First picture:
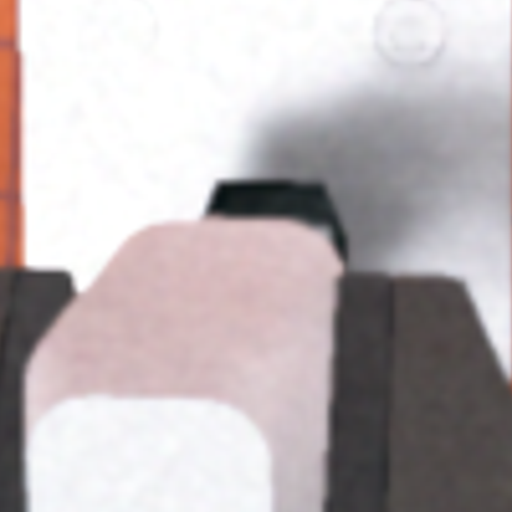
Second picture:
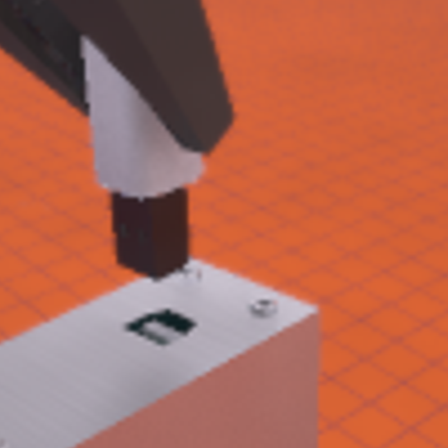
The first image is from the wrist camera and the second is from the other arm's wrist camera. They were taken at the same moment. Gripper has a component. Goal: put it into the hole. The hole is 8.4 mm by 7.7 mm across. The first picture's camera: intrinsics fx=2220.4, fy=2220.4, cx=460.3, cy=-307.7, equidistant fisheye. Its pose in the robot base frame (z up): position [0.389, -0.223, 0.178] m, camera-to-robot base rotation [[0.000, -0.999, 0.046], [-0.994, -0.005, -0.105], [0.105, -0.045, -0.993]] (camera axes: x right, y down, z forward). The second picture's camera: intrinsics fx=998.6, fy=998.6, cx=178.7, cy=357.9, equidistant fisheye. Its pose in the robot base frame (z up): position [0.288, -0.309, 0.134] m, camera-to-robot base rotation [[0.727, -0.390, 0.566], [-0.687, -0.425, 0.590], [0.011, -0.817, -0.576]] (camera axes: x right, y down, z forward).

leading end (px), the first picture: (251, 287)
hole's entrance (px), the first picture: (269, 249)
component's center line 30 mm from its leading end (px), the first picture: (177, 462)
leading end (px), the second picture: (156, 264)
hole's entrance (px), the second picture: (162, 325)
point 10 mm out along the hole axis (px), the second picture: (157, 259)
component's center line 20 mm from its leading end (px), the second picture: (145, 119)
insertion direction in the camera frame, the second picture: [0.06, 0.86, 0.51]
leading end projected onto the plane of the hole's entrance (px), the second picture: (161, 325)
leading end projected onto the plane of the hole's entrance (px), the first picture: (267, 250)
